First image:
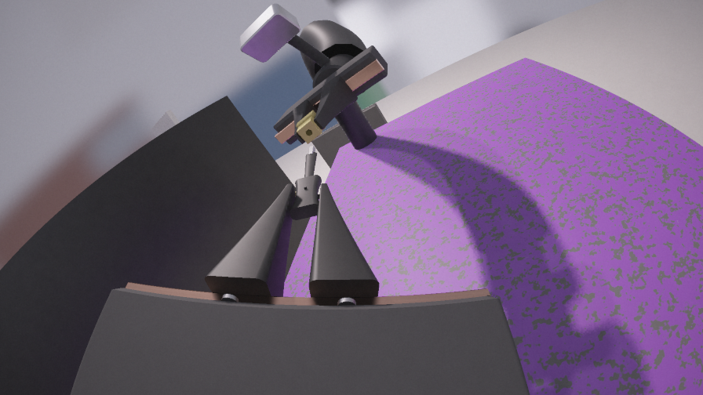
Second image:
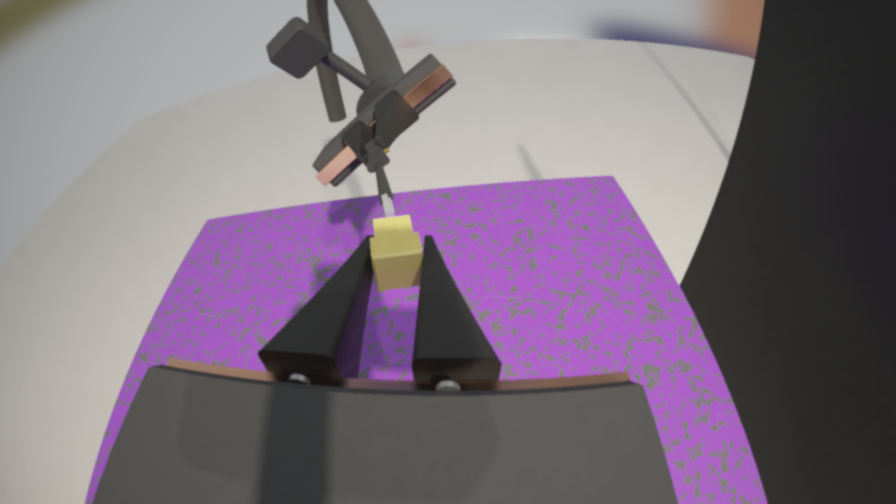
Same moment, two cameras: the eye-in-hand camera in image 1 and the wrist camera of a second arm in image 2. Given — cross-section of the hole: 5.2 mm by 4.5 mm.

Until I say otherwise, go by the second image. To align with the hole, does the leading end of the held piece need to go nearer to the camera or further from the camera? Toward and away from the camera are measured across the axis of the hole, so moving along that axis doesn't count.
Nearer
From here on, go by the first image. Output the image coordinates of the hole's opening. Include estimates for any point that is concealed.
(309, 132)
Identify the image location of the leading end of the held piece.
(312, 148)
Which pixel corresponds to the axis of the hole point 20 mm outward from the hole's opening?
(306, 142)
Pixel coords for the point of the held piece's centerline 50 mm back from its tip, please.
(308, 181)
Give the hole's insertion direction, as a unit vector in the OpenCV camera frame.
[-0.05, -0.51, 0.86]
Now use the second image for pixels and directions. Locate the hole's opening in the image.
(392, 230)
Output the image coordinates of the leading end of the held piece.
(389, 214)
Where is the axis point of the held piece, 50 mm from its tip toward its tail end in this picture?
(378, 165)
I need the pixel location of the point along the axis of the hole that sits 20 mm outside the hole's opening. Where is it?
(388, 203)
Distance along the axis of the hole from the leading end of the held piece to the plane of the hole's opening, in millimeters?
19.9 mm
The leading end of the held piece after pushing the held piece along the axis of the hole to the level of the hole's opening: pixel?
(394, 242)
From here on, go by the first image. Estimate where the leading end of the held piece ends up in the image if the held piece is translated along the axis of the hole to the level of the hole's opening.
(314, 138)
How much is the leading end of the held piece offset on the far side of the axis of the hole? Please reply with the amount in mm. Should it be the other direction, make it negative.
3.5
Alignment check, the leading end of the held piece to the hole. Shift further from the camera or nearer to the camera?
Nearer
